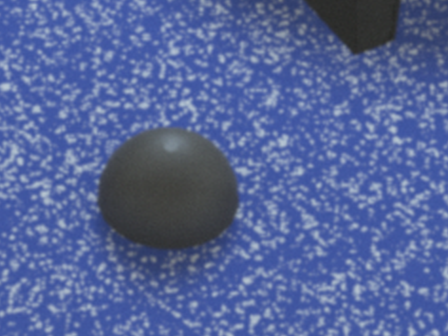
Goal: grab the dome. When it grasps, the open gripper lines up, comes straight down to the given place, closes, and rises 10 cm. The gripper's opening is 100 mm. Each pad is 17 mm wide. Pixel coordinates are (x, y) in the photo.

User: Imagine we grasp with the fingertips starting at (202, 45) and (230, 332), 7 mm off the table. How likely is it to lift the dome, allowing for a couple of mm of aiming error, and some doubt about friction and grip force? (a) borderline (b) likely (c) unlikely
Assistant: a
